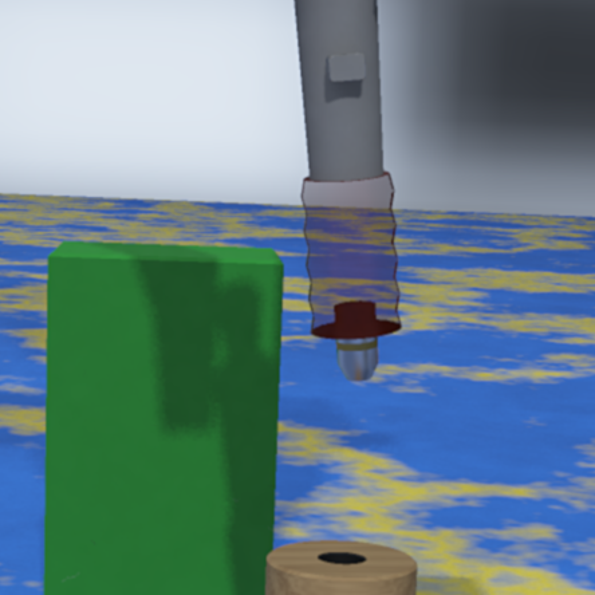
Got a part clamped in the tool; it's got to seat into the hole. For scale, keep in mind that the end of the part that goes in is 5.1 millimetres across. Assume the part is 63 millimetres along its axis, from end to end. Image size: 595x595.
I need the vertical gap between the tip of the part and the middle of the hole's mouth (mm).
23.2 mm
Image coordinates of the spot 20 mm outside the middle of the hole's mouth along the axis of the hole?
(349, 401)
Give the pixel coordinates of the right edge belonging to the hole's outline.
(365, 559)
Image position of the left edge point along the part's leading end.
(346, 378)
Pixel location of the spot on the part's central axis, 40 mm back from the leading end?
(338, 43)
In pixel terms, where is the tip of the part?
(359, 378)
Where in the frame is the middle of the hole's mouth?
(342, 558)
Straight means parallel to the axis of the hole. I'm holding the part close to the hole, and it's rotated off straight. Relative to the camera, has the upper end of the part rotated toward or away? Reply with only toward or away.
toward
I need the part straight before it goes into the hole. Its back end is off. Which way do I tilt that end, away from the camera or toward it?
Away from the camera.
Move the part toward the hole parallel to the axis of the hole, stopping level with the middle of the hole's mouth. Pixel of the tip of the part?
(350, 561)
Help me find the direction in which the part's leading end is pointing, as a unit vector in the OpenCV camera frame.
[0.07, 0.96, 0.28]
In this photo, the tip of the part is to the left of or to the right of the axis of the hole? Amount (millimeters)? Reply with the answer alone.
right, 1.1 mm
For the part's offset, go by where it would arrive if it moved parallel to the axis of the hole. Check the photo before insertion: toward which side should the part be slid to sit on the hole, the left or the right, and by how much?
The left, 1.1 mm
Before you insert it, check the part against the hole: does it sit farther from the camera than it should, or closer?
Closer
